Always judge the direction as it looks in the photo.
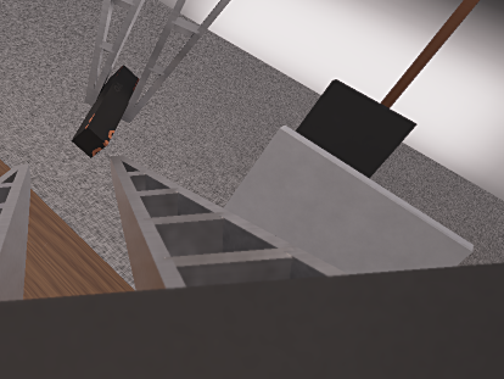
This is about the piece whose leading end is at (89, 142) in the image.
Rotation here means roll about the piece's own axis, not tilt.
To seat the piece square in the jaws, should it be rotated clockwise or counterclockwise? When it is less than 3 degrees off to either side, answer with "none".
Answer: counterclockwise
